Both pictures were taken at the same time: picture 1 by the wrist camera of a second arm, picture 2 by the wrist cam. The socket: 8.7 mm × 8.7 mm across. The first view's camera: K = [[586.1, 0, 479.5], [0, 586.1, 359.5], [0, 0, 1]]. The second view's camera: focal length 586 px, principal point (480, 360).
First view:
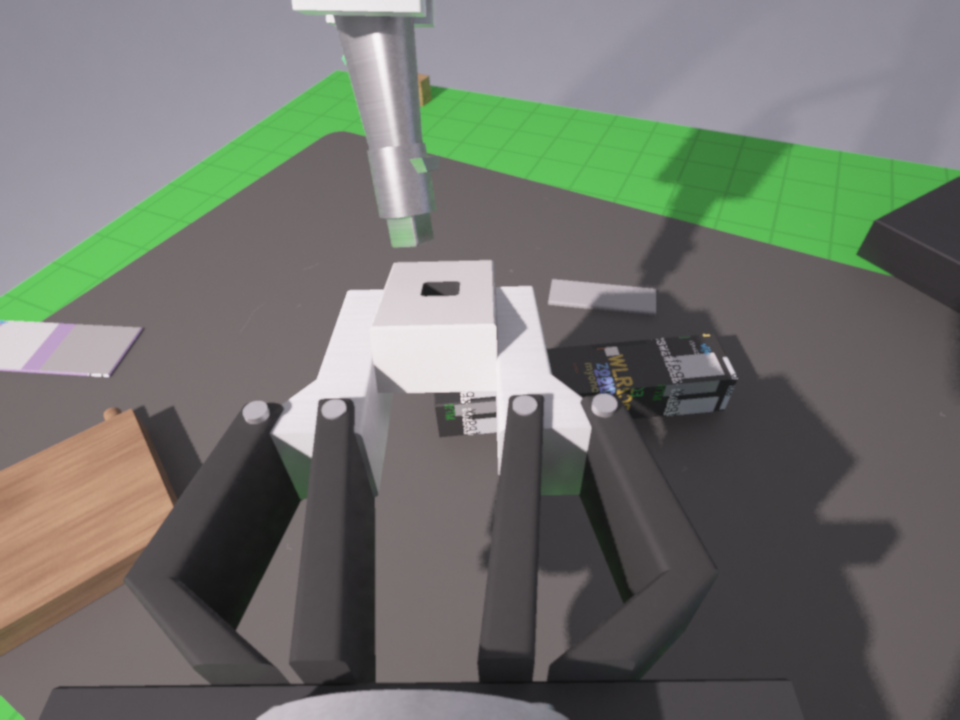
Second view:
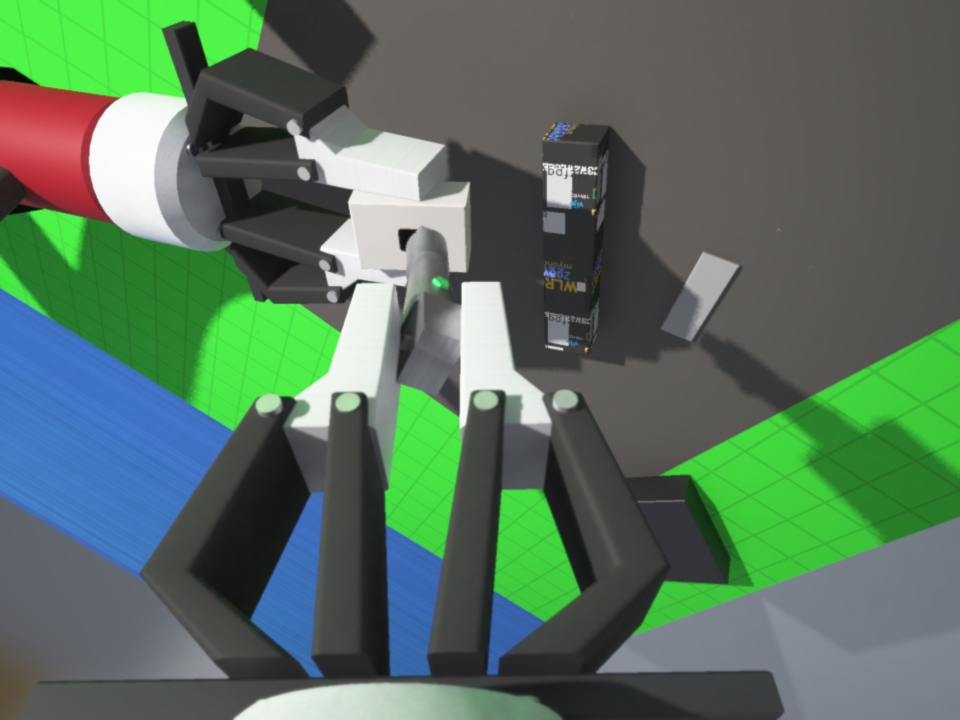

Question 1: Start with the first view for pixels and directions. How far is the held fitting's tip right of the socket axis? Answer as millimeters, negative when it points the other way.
-5.6
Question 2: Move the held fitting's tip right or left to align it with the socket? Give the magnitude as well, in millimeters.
Right, 5.6 mm
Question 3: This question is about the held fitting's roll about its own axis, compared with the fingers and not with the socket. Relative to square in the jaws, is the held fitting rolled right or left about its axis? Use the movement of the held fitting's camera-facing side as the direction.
Left
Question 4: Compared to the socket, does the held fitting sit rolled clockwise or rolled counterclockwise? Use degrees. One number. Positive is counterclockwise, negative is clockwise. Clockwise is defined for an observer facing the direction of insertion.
-27
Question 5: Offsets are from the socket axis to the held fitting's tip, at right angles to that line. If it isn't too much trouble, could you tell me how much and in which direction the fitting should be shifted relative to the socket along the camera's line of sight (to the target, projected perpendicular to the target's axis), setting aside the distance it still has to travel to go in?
7.2 mm toward the camera
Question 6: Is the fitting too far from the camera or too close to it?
Too far from the camera, by 7.2 mm.
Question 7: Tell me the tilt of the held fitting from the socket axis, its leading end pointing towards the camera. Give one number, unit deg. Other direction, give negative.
10
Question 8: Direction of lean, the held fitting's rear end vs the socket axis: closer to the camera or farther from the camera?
Farther
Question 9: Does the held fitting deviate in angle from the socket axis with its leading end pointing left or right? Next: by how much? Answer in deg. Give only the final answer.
Right, 5 degrees
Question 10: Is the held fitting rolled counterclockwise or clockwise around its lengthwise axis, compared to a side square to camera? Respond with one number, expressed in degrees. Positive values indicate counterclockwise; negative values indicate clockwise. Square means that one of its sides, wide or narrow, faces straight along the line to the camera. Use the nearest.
-36
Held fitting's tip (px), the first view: (413, 243)
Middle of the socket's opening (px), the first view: (440, 288)
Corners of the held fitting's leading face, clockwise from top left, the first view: (390, 247), (409, 240), (435, 239), (417, 246)
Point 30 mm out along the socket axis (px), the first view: (431, 155)
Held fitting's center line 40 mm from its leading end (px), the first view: (380, 55)
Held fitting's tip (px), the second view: (426, 238)
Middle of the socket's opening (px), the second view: (412, 240)
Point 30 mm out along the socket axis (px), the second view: (396, 294)
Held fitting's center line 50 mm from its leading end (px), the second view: (429, 327)
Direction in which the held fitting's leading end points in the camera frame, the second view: [-0.09, -0.61, 0.79]
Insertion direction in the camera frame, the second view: [0.07, -0.69, 0.72]
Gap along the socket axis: 8.9 mm
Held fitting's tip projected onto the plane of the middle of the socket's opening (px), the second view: (430, 224)
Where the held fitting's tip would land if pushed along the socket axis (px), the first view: (416, 278)
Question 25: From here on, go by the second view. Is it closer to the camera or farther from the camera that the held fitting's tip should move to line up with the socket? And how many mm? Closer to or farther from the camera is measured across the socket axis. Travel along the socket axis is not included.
Farther, 8.0 mm
